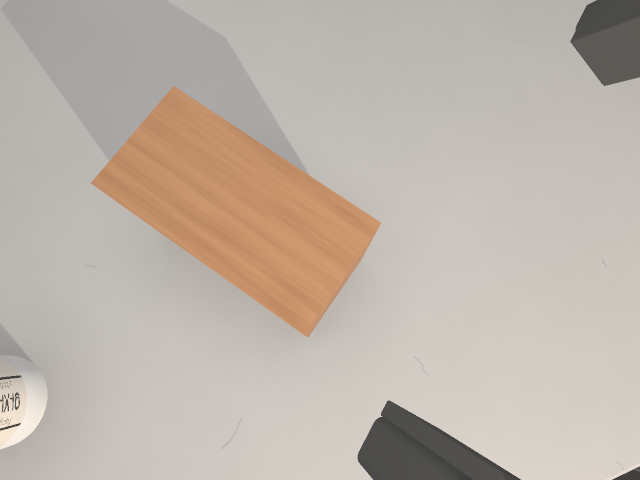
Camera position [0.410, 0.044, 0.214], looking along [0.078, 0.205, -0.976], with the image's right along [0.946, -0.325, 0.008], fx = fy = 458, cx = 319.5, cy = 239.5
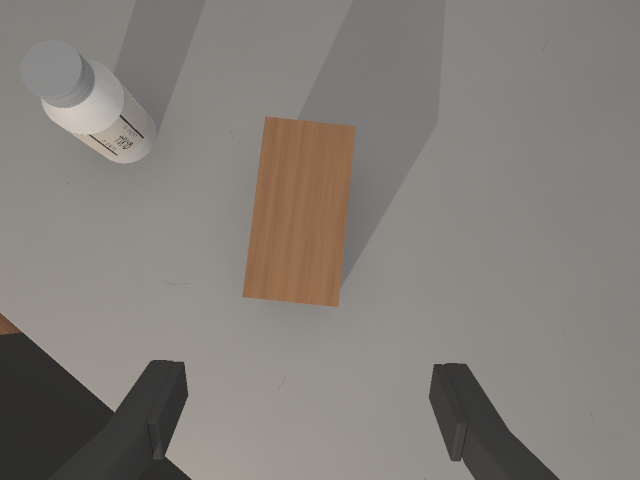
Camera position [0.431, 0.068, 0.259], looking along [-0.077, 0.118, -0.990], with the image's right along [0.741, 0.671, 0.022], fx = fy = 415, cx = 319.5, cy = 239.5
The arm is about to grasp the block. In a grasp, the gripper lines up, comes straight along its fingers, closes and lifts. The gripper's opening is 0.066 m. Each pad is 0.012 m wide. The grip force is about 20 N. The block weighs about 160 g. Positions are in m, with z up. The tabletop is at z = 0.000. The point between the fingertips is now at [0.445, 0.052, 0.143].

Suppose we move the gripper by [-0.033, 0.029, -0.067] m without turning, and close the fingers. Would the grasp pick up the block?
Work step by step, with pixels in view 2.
Open fingertips: [223, 246] and [372, 249]
Their height above the table: 0.076 m
Way in: clear.
Between the pads: nothing. They close 0.005 m short of it.
Answer: No

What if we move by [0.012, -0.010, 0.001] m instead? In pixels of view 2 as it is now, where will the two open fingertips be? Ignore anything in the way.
[191, 442] and [441, 443]

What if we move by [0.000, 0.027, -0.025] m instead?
[265, 302] and [459, 305]

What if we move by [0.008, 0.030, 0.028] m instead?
[275, 319] and [585, 323]

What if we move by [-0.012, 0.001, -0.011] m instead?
[171, 338] and [391, 340]
